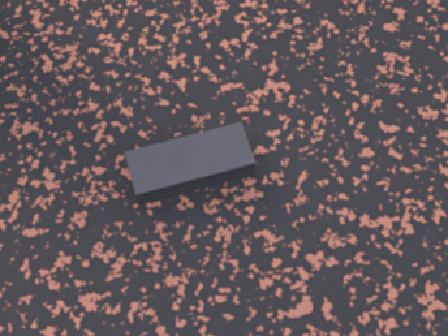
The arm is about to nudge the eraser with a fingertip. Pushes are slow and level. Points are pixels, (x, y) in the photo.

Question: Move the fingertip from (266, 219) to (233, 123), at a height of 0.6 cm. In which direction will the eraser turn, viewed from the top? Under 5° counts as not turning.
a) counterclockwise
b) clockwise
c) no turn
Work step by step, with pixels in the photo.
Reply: In the photo, it goes mostly up.
The center of mass is at (190, 163).
The push's line passes right of the center of mass.
Pushing up, right of the center of mass, turns it counterclockwise.
Answer: a
